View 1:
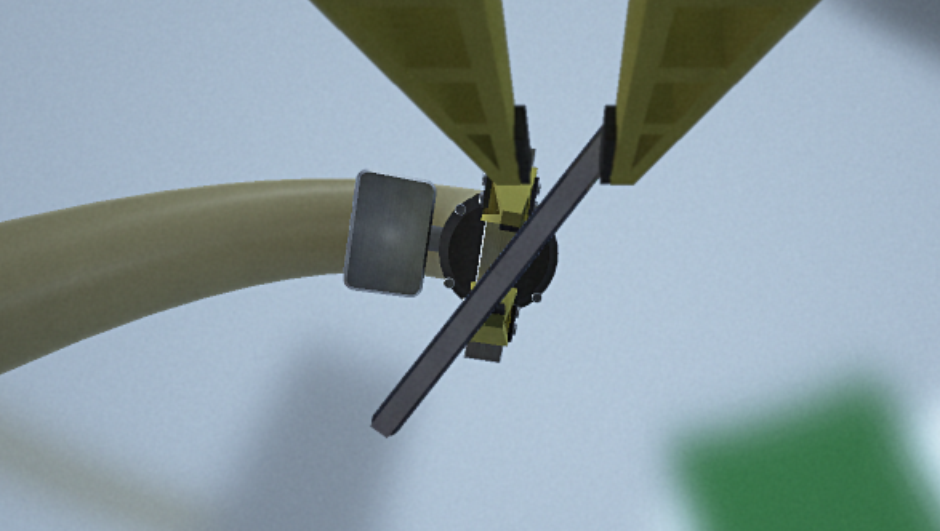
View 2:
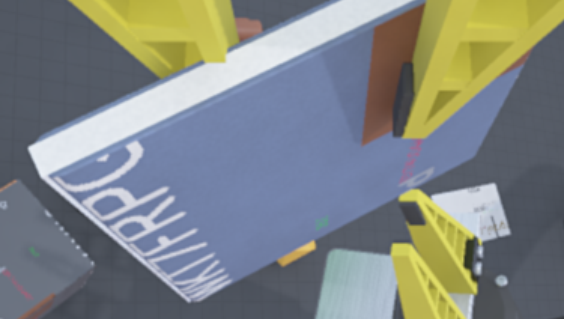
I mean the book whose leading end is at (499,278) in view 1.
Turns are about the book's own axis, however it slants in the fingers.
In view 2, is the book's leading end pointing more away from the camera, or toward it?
away

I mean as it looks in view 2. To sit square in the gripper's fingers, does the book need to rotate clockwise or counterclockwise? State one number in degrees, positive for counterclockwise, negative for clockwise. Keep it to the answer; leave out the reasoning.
-29

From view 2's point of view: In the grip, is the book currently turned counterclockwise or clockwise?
counterclockwise
